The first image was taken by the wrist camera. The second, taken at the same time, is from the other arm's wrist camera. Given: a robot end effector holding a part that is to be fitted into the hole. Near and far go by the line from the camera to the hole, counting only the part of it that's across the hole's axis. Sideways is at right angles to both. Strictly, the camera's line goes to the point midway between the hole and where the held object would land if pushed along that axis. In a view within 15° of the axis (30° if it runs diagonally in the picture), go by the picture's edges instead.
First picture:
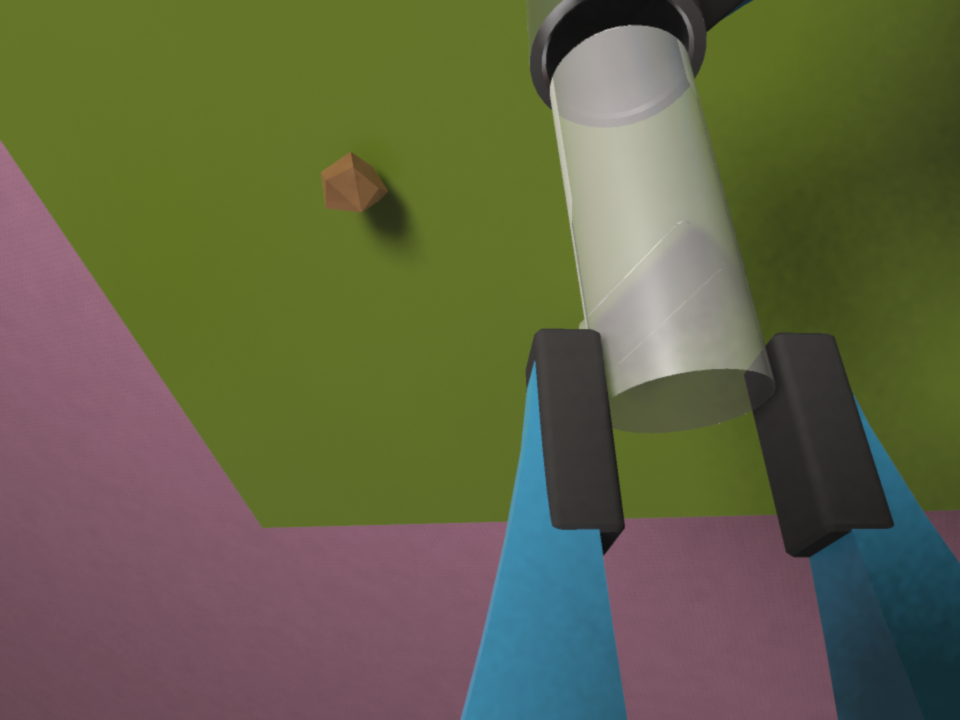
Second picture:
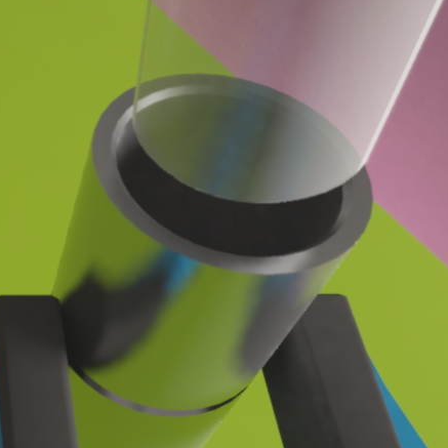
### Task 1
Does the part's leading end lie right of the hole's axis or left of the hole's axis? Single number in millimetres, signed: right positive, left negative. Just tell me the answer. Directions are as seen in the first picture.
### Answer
0
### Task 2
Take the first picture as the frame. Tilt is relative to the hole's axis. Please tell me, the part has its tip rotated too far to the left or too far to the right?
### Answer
Too far to the left.
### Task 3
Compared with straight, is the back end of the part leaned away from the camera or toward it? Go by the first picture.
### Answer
Away from the camera
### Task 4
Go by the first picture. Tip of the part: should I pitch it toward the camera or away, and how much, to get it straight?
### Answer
Away, 7°
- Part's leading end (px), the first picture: [617, 77]
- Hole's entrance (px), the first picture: [616, 59]
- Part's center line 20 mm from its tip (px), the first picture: [645, 208]
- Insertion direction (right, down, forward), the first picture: [0.00, -0.86, 0.52]
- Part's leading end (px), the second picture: [246, 129]
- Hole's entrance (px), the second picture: [230, 163]
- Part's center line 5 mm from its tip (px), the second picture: [262, 73]
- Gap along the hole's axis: 3 mm
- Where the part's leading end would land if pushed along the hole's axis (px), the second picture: [231, 161]
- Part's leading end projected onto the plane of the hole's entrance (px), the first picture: [615, 59]
